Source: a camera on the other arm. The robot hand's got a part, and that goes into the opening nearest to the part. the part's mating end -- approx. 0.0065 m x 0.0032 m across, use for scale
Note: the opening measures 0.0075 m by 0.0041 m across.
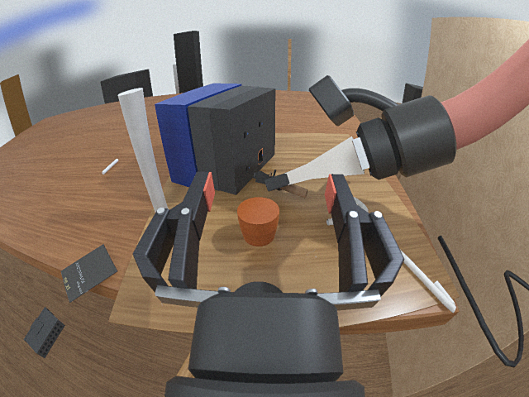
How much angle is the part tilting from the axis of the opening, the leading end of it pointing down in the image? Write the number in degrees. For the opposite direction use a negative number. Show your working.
Leading end at [254, 175]
50 mm back along its center line: [296, 190]
If it were straight, that would be at [298, 185]
The difference has a component of 4.5 px down in the image
At about 0.99 px/mm, that's 4.5 / 0.99 = 4.5 mm
Its rear end leans asin(4.5 / 50) = 5° that way, so its leading end points up in the image
Answer: -5

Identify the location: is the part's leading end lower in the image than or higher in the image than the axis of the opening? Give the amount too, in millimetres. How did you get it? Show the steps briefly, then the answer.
Leading end at [254, 175], opening at [246, 169]
Gap along the axis ≈ 10.2 mm
Pushed straight in, it lands at [246, 173]
Its miss has a component of 3.3 px down in the image
Scale that way ≈ 0.91 px/mm
Offset = 3.3 / 0.91 = 3.6 mm
Answer: 3.6 mm lower
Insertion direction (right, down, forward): [-0.90, -0.25, 0.34]
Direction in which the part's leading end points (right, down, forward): [-0.86, -0.34, 0.37]
